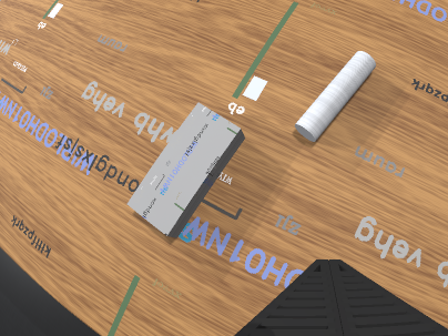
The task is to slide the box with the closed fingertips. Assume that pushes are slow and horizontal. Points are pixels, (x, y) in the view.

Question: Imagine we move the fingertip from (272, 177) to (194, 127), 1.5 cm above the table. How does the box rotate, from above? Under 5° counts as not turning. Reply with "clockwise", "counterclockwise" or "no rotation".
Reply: counterclockwise

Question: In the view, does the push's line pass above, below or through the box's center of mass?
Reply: Above it

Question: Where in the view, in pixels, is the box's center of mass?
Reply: (186, 170)

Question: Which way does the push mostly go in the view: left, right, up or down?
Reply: left
